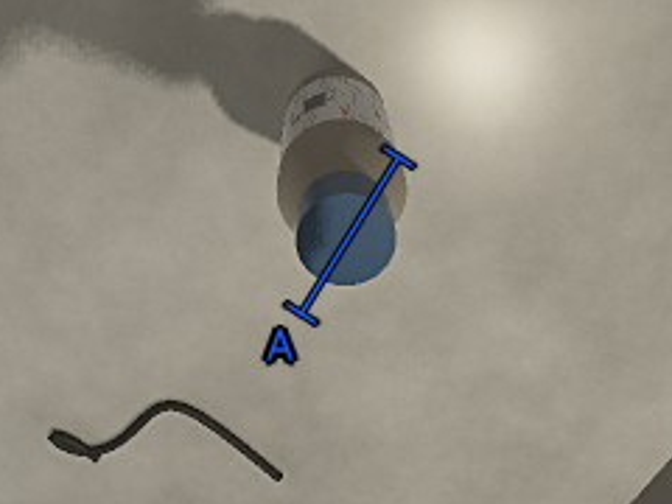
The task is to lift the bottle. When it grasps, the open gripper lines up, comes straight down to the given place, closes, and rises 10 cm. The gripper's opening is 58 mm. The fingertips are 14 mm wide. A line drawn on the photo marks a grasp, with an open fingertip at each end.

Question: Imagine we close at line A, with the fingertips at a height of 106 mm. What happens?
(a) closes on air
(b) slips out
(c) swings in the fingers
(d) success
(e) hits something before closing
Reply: d
